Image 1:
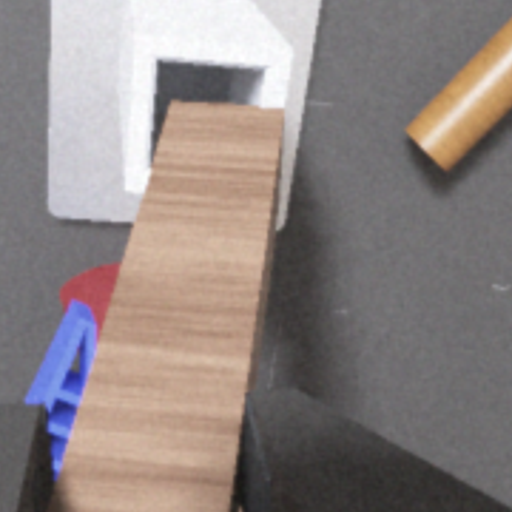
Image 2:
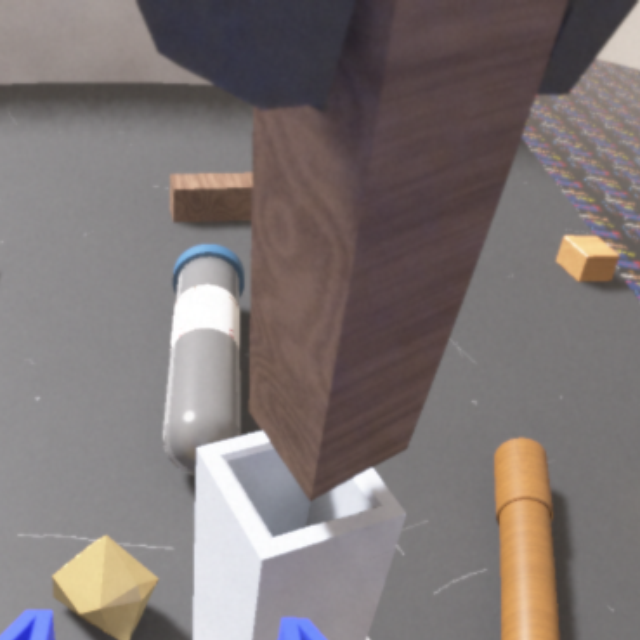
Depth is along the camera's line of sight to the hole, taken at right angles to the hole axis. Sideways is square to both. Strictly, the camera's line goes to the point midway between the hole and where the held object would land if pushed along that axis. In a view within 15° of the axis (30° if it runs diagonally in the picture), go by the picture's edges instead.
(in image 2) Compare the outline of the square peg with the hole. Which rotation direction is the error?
Counterclockwise
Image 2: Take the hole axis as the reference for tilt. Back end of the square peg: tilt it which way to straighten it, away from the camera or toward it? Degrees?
Away from the camera, 20°
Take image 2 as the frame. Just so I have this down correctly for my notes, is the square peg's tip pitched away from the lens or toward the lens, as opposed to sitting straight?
Away
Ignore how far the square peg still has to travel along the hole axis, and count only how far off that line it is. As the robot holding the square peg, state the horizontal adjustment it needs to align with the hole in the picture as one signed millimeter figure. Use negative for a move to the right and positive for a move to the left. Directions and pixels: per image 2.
+3.3 mm
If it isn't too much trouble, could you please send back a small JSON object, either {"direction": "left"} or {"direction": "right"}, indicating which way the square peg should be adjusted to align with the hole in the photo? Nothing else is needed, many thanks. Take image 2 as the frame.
{"direction": "left"}
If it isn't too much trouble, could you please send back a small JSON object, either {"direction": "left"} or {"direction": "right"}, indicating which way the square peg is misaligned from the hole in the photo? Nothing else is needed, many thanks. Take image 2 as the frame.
{"direction": "right"}
